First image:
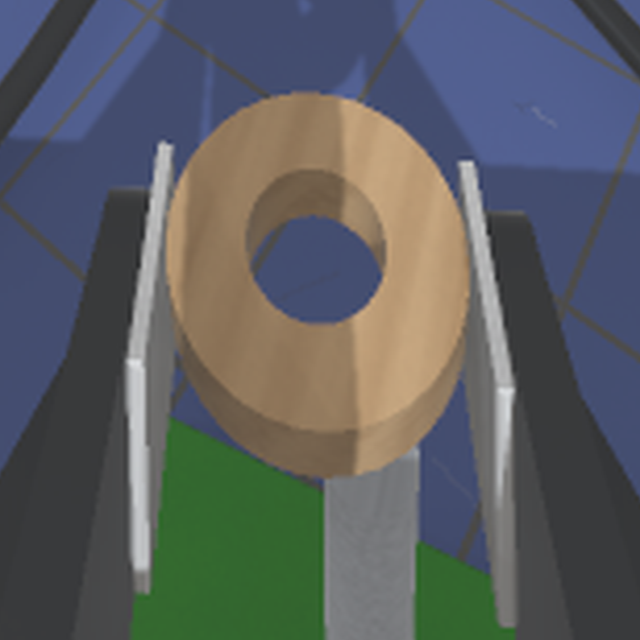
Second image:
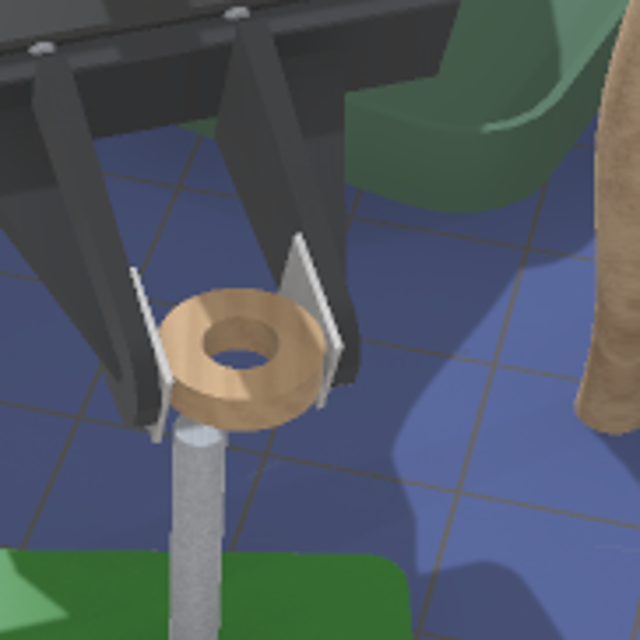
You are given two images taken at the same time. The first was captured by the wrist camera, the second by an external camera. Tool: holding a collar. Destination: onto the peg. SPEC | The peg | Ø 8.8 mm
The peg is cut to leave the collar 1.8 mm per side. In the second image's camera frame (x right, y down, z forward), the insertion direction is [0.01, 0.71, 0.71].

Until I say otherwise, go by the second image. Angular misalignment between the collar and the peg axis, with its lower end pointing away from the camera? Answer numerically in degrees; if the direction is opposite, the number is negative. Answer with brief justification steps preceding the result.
If it were straight, the collar would be seen about 48° from end-on
It's seen about 48° from end-on
Its rear end leans 48 - 48 = 0°
=> 0

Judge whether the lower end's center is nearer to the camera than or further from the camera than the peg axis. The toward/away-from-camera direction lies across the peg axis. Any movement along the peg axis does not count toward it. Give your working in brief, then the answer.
The second image: lower end at [239, 375], peg at [200, 427]
The first image: lower end at [316, 290], peg at [370, 451]
Let g be the gap along the axis, d the offset away from the second image's camera, and s the offset to the right in the second image
s ≈ 6.1 mm
In the second image it looks 8.6 mm out along the axis: 0.73 g + 0.69 d - 0.01 s = 8.6
In the first image it looks 10.0 mm out along the axis: 0.4 g - 0.88 d + 0.24 s = 10.0
Solving: g = 14.7 mm, d = -3.0 mm
=> Nearer
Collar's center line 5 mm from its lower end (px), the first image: [315, 256]
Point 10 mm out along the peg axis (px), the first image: [371, 389]
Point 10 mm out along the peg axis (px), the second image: [201, 383]
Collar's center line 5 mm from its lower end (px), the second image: [240, 352]
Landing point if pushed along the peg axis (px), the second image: [236, 441]
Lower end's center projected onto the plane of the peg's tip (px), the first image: [317, 383]
